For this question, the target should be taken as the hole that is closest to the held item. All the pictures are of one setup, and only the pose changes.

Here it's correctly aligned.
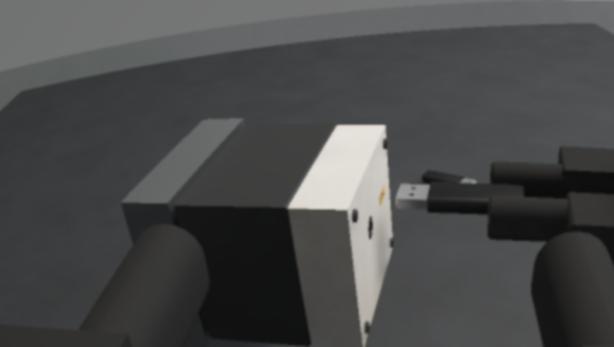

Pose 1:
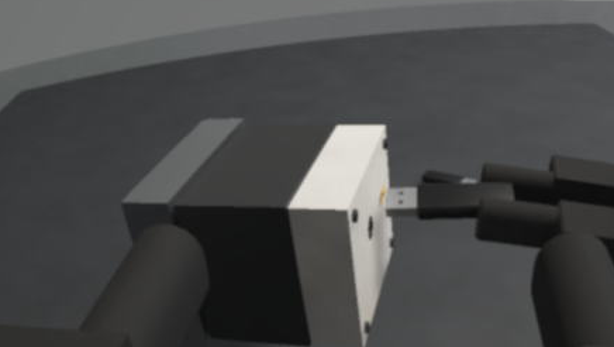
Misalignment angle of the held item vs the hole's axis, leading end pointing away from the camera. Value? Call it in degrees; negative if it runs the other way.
-5
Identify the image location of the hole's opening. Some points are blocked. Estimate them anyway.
(381, 195)

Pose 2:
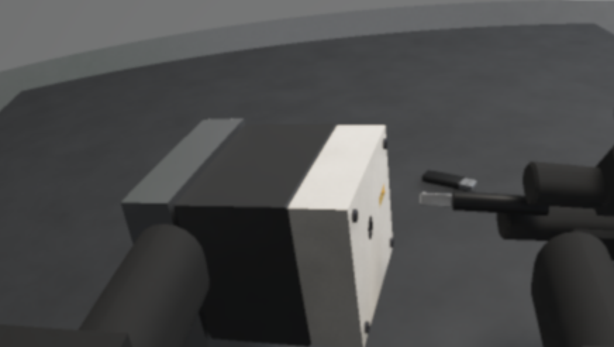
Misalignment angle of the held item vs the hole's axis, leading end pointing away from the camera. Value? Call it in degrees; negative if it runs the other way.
-3
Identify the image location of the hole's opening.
(381, 195)
